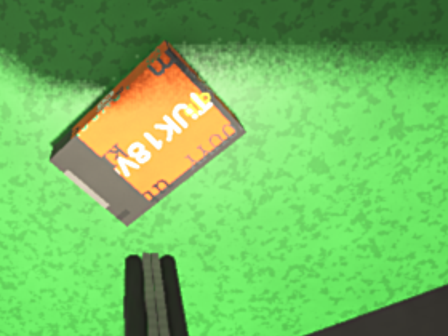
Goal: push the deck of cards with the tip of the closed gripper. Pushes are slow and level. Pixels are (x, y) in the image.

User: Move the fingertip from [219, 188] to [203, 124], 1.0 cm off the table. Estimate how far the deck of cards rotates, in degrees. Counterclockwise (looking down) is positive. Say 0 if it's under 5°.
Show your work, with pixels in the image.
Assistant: In the image, it goes mostly up.
The center of mass is at [145, 140].
The push's line passes right of the center of mass.
Pushing up, right of the center of mass, turns it counterclockwise.
Answer: 27
